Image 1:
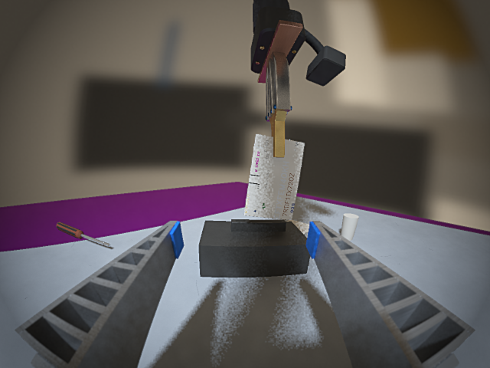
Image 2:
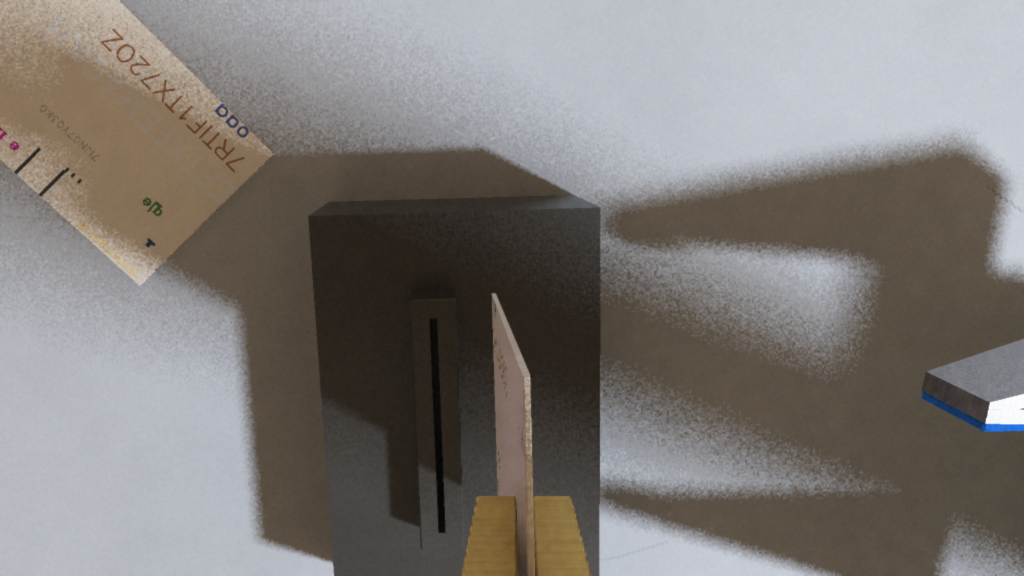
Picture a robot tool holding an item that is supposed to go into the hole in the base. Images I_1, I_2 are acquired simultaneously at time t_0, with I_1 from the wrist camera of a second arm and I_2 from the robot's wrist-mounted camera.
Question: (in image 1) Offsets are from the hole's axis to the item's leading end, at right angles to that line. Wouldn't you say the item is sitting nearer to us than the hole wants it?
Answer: Yes

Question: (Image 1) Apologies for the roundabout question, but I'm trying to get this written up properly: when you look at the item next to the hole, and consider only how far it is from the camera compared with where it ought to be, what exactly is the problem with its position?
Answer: It's too close to the camera

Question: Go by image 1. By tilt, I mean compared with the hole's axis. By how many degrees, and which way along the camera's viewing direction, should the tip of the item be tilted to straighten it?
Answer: 2.5° away from the camera

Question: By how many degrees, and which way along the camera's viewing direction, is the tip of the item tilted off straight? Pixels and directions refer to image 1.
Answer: 2.5° toward the camera

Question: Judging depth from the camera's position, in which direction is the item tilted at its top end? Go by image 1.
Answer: Away from the camera's position

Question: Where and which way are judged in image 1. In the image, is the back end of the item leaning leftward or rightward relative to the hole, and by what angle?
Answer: Rightward, 5.0°

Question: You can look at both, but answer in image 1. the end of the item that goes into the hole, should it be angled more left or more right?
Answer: right

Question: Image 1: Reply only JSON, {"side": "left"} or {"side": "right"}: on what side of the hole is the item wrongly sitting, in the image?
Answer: {"side": "right"}

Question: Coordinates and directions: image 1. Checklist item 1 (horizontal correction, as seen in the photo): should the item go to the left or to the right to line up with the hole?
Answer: Left
